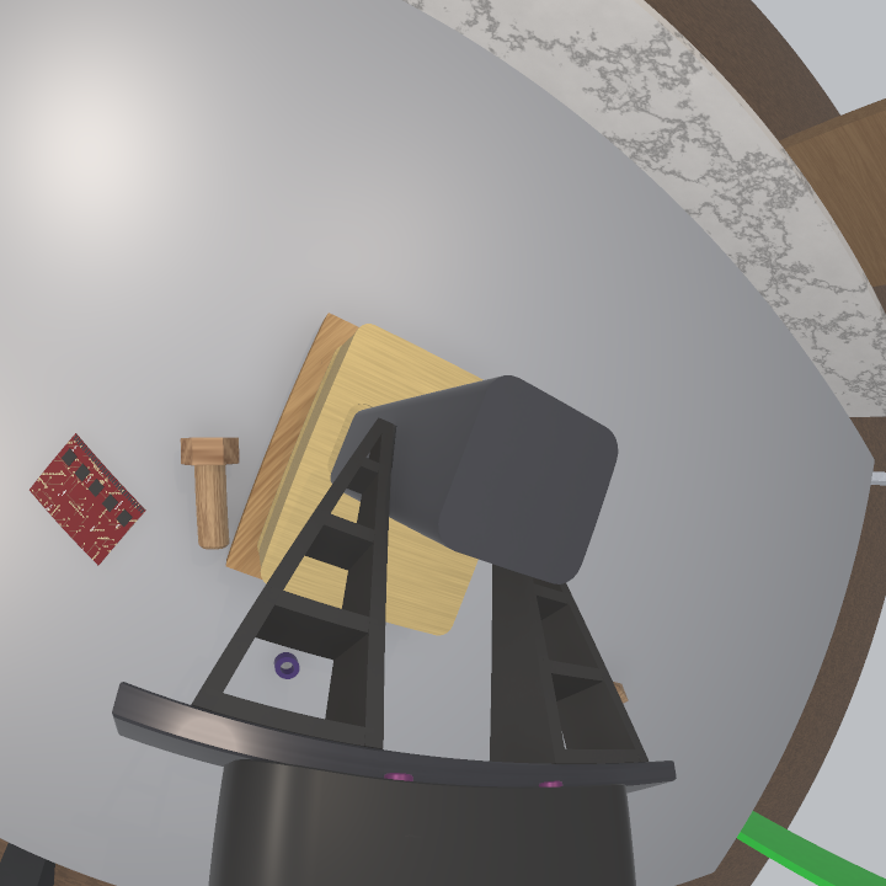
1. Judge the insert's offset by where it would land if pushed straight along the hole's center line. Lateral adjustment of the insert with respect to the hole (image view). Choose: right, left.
Right

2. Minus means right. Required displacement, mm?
-8 mm

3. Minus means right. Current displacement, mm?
8 mm

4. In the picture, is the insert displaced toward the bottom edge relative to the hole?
Yes

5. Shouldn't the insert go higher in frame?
Yes

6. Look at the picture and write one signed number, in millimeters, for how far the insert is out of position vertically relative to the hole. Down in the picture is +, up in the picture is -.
+3 mm
